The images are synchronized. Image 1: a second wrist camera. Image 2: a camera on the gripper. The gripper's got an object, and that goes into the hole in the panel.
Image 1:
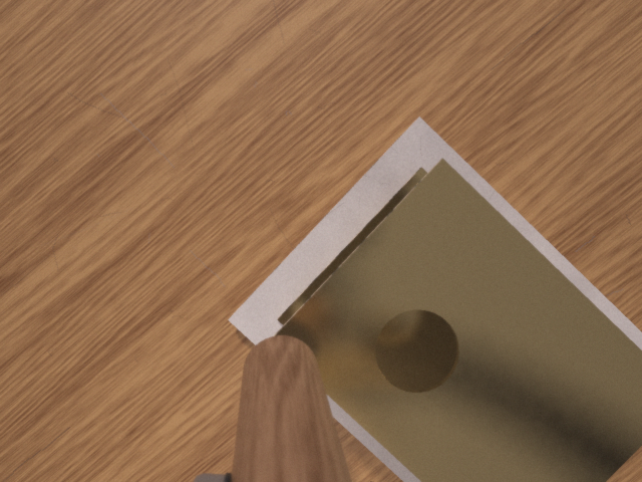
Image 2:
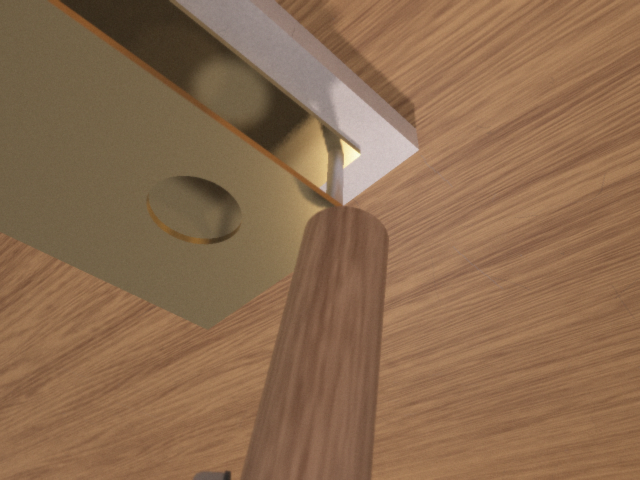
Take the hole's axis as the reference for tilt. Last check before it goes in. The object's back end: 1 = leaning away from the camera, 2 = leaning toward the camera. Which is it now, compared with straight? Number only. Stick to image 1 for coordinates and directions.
1
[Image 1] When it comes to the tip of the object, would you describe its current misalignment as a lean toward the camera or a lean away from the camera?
Toward
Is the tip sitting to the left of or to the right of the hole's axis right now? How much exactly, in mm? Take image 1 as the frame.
Left, 41.2 mm
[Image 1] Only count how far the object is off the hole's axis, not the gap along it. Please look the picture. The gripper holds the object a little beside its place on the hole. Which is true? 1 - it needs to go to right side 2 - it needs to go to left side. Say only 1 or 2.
1
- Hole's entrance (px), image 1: (417, 351)
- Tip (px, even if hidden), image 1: (280, 369)
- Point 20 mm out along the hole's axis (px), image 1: (432, 372)
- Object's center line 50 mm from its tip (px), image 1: (289, 465)
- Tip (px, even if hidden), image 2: (346, 233)
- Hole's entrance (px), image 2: (194, 212)
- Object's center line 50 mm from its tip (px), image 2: (316, 417)
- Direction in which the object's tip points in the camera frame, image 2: [0.15, -0.68, 0.72]
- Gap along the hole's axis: 9.1 mm
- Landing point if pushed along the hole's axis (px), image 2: (347, 208)
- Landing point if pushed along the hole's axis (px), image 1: (282, 359)
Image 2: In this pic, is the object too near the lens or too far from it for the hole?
Too near
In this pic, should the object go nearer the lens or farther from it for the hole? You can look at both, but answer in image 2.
Farther
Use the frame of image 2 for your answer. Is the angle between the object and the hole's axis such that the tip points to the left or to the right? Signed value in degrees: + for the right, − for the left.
7
